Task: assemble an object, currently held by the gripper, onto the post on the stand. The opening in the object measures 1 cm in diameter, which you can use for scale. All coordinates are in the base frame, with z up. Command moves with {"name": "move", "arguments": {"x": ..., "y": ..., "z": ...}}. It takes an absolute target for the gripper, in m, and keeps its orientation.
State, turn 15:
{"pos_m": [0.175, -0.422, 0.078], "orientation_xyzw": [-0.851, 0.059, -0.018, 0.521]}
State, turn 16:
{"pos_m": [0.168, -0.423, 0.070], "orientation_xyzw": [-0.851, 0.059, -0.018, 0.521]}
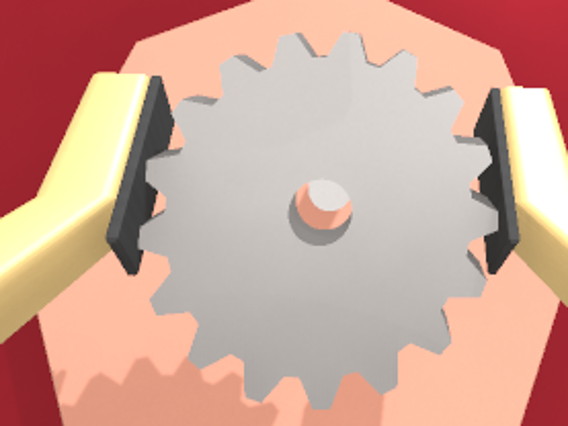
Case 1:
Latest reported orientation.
[-0.851, 0.059, -0.018, 0.521]
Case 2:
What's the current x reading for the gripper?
0.168
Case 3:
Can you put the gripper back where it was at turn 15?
{"name": "move", "arguments": {"x": 0.175, "y": -0.422, "z": 0.078}}
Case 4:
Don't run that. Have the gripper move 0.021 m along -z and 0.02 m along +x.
{"name": "move", "arguments": {"x": 0.188, "y": -0.423, "z": 0.049}}
